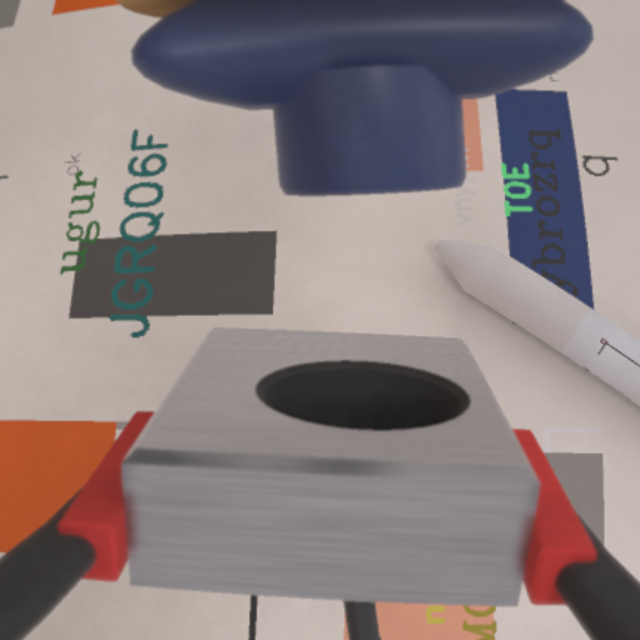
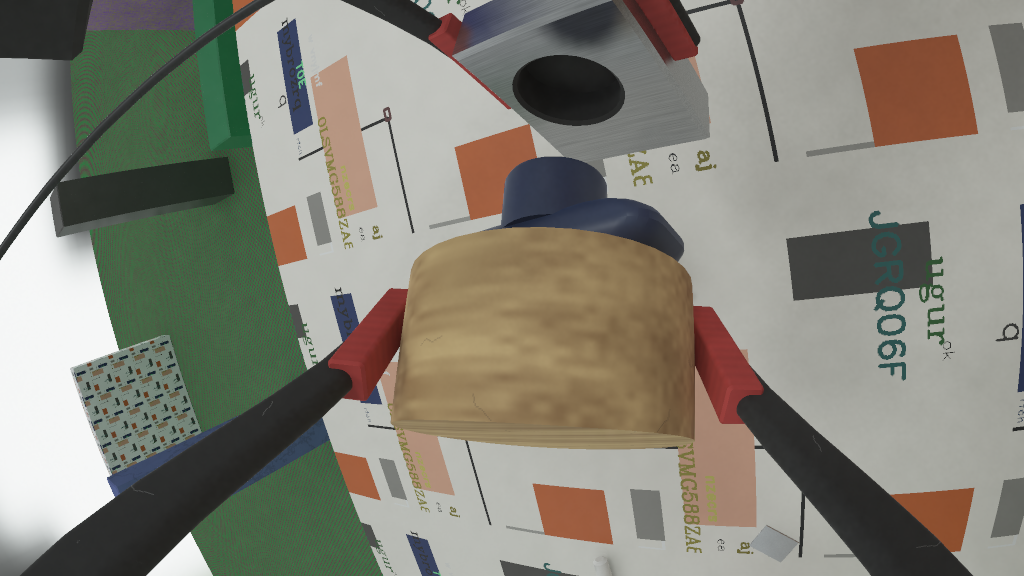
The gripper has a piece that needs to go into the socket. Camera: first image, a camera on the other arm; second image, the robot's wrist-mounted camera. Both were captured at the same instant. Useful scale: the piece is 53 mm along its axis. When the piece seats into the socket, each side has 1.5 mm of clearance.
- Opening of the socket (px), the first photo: (363, 391)
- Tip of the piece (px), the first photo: (373, 188)
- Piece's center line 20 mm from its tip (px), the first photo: (360, 20)
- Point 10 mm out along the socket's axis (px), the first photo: (367, 312)
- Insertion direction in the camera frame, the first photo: [-0.01, 0.93, 0.36]
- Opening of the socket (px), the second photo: (568, 93)
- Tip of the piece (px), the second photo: (556, 183)
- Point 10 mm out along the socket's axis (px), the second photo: (563, 126)
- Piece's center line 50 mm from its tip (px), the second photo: (543, 421)
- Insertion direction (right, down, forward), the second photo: [0.15, -0.94, 0.29]
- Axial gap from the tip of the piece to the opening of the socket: 25.1 mm
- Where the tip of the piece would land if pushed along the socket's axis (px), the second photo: (568, 93)
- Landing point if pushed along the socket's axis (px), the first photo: (363, 390)

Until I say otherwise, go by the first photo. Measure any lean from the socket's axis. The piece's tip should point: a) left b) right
a

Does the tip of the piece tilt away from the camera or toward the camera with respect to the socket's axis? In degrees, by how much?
0 deg

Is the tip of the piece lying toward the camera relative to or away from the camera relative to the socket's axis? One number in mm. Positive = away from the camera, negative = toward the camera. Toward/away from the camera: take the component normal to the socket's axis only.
0.1

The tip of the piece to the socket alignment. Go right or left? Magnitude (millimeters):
Left, 0.1 mm
